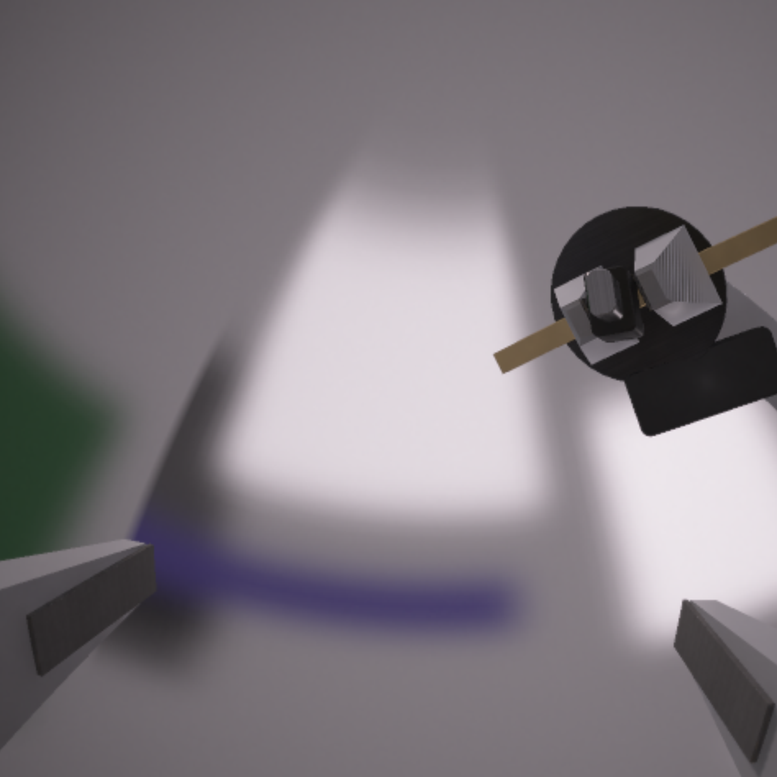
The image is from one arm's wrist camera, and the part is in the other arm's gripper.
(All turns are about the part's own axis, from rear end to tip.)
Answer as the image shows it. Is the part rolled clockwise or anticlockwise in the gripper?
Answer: clockwise
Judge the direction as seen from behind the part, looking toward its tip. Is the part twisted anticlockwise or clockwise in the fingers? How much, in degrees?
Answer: 16° anticlockwise
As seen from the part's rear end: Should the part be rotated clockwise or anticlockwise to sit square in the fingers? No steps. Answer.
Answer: clockwise
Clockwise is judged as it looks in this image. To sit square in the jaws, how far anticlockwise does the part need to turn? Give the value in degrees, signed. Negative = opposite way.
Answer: +16
